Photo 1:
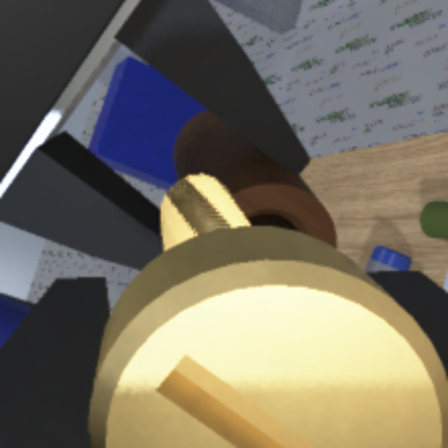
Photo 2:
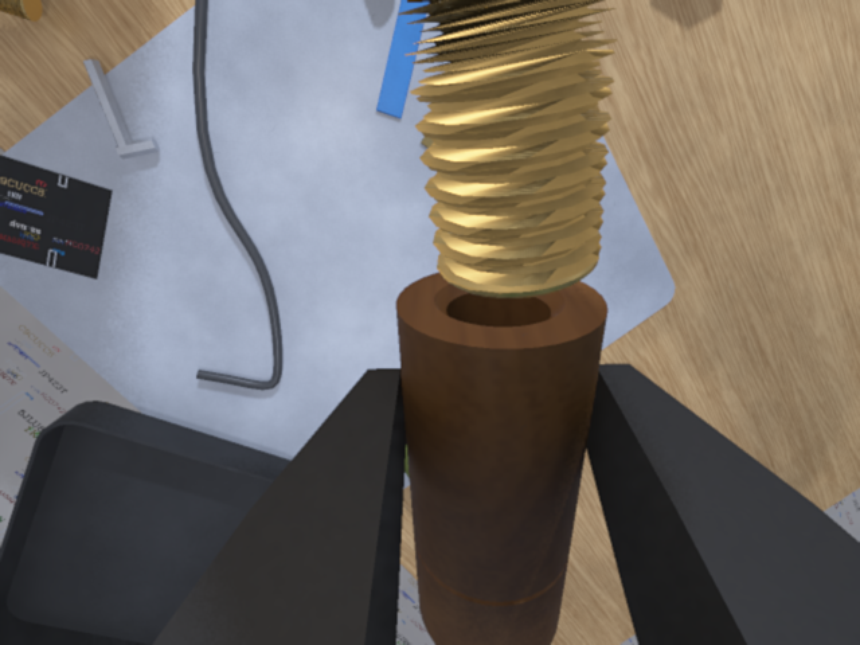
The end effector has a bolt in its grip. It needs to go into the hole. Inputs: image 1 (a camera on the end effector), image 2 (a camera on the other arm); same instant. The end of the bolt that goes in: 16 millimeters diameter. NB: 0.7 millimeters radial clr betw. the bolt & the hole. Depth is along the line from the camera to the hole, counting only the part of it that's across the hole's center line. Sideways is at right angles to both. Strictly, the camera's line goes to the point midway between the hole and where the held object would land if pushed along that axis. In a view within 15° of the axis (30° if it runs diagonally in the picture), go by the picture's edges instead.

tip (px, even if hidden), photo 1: x=197, y=210
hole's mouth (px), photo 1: x=266, y=249
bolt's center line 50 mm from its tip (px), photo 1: x=222, y=287
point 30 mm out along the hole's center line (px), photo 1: x=297, y=313
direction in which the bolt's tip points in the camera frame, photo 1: [0.04, -0.21, 0.98]
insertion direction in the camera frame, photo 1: [0.00, -0.37, 0.93]
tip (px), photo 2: x=516, y=260
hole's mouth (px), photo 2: x=498, y=298
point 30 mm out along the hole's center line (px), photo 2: x=505, y=94
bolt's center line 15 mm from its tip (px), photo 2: x=509, y=91
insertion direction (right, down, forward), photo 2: [0.04, 0.90, 0.44]
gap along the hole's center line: 14.7 mm
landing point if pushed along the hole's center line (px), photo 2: x=509, y=384
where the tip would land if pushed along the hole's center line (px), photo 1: x=190, y=186
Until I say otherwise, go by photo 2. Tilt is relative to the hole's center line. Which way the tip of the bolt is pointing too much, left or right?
It points too much to the right.
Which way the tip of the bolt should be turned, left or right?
It should be turned to the left.
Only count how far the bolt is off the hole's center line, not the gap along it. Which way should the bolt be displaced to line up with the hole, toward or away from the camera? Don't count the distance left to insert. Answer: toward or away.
away
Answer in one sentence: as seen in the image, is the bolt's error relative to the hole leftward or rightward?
Its error is rightward.
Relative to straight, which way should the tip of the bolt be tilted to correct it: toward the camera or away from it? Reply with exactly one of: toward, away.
toward
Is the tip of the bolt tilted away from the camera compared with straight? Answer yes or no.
yes
